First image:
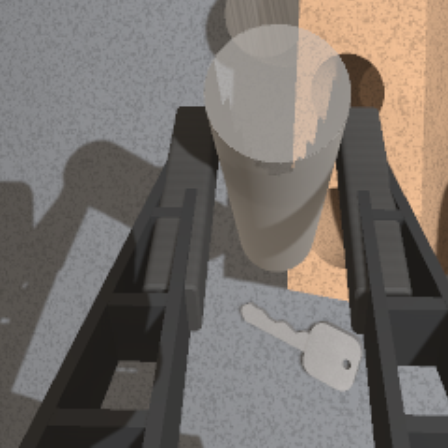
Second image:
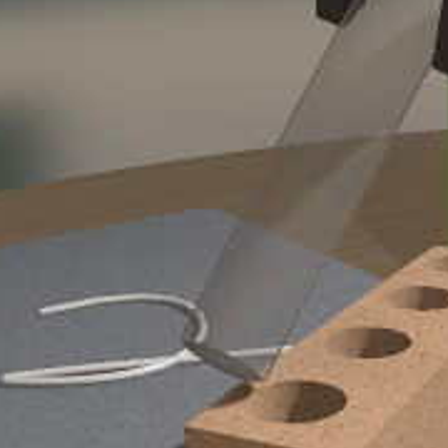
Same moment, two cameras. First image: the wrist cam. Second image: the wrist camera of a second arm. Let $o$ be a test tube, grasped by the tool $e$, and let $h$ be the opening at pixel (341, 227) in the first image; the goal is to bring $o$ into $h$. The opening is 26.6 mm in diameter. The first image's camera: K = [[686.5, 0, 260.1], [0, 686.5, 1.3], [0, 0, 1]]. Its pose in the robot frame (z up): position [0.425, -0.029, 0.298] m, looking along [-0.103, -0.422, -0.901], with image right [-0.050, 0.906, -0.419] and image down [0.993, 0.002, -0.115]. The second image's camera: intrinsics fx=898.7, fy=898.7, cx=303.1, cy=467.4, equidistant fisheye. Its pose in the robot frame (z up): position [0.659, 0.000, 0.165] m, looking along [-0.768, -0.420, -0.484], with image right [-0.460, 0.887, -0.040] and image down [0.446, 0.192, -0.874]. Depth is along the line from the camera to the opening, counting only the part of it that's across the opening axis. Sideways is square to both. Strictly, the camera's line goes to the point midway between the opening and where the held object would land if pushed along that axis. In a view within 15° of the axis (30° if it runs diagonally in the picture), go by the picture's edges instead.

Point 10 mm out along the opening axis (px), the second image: [294, 365]
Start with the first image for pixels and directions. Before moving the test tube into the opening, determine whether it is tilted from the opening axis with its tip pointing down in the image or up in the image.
Down
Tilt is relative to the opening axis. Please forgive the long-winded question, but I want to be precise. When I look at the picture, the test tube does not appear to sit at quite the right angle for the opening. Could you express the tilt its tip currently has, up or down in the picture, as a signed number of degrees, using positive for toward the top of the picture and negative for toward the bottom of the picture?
-8.1°
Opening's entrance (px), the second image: [295, 400]
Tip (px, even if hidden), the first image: [276, 232]
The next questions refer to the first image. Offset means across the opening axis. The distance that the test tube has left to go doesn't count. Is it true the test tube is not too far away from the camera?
No
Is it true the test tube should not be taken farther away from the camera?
Yes
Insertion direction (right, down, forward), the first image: [0.42, 0.11, 0.90]
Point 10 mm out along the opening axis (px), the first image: [332, 233]
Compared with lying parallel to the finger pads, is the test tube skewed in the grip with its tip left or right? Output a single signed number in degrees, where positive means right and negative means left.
0.0
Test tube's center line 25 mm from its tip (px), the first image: [276, 217]
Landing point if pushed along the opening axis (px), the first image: [287, 227]
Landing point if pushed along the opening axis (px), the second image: [224, 393]
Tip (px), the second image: [222, 360]
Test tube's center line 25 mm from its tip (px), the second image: [265, 275]
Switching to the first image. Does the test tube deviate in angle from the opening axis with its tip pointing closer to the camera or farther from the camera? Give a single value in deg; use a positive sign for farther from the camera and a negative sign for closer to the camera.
30.5
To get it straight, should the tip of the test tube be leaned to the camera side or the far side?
Lean it 30.5° to the camera side.
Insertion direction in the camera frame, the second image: [0.04, 0.87, 0.48]
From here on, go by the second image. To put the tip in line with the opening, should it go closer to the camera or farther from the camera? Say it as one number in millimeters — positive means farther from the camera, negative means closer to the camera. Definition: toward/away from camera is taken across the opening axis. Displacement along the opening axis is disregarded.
-8
